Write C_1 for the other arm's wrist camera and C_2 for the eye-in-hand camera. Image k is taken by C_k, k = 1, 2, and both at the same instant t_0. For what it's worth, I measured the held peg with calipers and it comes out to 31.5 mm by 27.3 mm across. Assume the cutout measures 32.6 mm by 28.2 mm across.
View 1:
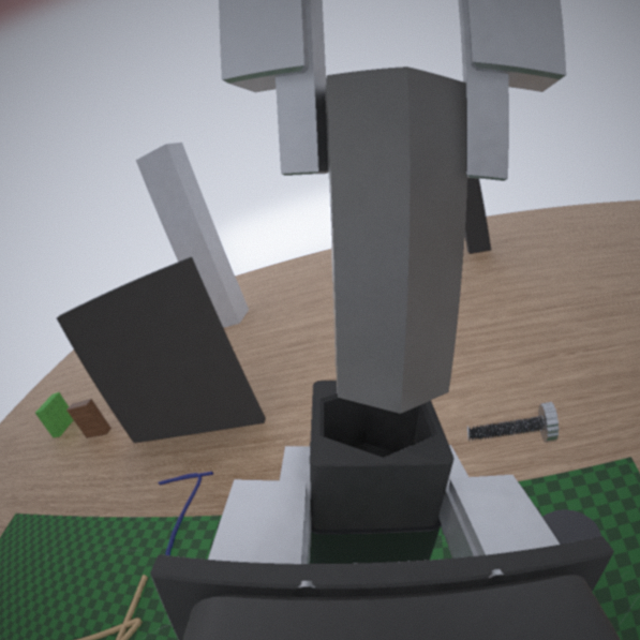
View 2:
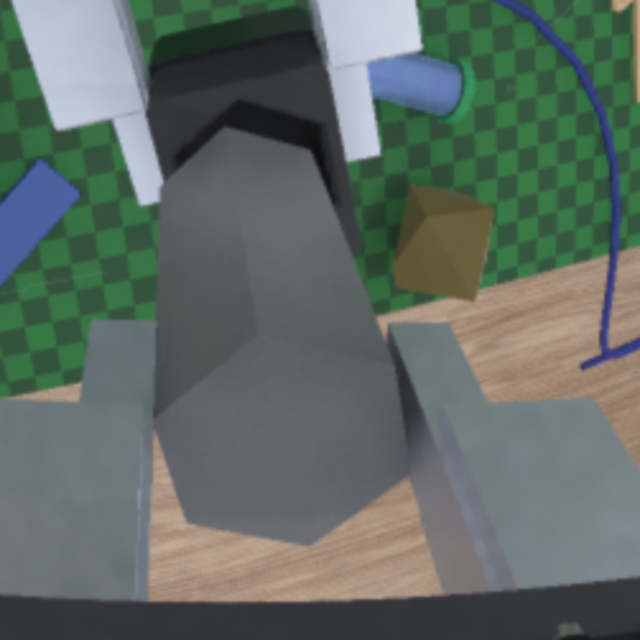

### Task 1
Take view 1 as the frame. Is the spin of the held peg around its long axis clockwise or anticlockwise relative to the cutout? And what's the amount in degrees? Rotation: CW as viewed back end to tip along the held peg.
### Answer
0.6 deg anticlockwise

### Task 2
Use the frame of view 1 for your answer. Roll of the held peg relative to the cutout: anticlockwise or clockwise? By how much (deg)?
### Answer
0.6 deg anticlockwise

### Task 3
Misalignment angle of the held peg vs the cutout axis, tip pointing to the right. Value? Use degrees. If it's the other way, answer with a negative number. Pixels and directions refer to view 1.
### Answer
2.3

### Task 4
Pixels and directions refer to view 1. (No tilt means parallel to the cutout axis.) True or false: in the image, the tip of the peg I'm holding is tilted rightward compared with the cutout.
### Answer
True

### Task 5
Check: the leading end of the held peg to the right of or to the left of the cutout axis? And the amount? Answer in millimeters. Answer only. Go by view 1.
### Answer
2.7 mm right

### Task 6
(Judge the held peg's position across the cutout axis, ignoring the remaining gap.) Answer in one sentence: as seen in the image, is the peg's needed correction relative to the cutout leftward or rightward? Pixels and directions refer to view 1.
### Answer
Its needed correction is leftward.
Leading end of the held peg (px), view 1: (389, 378)
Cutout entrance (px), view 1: (376, 415)
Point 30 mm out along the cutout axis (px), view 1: (384, 309)
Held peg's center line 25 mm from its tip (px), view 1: (393, 283)
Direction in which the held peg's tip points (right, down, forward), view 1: [0.04, 0.85, 0.52]
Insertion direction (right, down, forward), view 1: [0.00, 0.85, 0.52]
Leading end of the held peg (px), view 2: (244, 208)
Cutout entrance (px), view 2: (256, 181)
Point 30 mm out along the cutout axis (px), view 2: (264, 250)
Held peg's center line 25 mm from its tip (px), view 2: (255, 270)
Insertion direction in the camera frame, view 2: [0.04, -0.38, 0.92]
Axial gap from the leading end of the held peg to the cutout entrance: 11.5 mm
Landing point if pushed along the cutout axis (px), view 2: (243, 184)
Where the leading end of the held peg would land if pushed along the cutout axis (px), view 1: (385, 415)
